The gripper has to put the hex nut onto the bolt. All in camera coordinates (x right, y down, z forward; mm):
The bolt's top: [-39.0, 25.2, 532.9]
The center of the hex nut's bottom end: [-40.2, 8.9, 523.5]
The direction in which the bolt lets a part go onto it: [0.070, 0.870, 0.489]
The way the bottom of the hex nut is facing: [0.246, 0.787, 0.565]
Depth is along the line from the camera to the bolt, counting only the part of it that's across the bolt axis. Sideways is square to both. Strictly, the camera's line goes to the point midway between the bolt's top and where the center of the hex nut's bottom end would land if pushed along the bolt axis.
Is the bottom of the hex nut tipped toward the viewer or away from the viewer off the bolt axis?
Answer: away
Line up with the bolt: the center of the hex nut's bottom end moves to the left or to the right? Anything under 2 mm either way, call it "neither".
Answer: neither
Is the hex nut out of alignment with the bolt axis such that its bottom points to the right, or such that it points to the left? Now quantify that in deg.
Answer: 11 deg right
